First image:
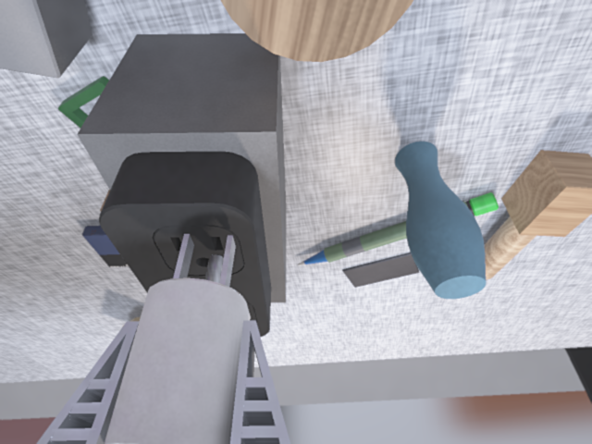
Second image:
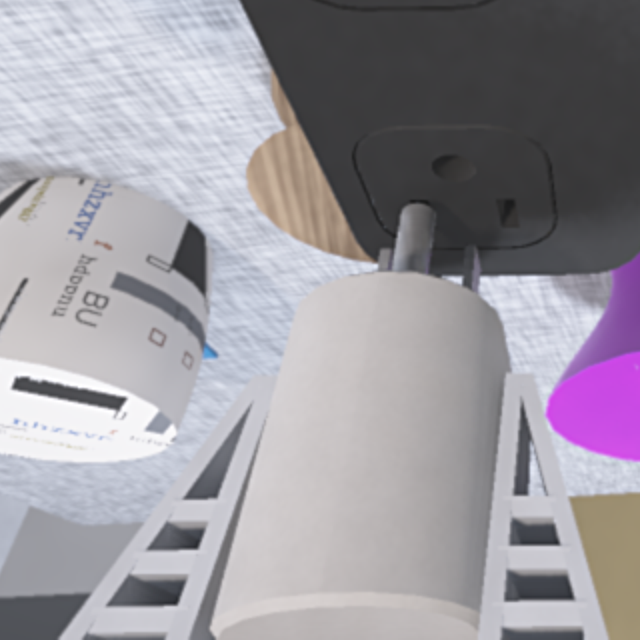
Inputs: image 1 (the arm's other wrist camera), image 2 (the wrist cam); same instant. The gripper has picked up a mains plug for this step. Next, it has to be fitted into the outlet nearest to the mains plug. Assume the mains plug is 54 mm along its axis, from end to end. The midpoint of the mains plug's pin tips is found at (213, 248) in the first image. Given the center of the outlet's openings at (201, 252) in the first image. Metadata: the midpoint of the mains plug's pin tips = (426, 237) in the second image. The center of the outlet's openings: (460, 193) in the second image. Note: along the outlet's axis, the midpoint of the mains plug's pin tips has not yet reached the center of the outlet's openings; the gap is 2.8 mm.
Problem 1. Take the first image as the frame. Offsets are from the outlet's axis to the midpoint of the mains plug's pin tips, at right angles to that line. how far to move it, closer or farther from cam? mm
farther, 8.2 mm
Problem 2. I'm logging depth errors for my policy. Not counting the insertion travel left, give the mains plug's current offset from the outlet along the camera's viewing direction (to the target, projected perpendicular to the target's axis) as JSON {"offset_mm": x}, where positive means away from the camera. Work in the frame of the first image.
{"offset_mm": -8.2}
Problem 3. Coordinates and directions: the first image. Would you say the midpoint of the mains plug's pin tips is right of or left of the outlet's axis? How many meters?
Right, 0.0037 m
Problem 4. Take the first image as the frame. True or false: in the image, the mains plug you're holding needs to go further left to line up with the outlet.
True
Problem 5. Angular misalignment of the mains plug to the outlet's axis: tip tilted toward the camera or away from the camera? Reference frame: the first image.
Toward
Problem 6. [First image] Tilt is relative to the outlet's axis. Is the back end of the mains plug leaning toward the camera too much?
No
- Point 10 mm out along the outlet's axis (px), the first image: (196, 279)
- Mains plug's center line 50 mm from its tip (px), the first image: (178, 433)
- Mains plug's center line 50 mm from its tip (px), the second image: (372, 613)
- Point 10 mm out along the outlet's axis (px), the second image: (451, 252)
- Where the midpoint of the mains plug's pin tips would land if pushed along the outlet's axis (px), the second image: (429, 221)
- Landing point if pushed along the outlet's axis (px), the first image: (214, 240)
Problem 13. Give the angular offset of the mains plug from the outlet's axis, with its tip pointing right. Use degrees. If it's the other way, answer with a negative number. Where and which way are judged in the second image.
-1
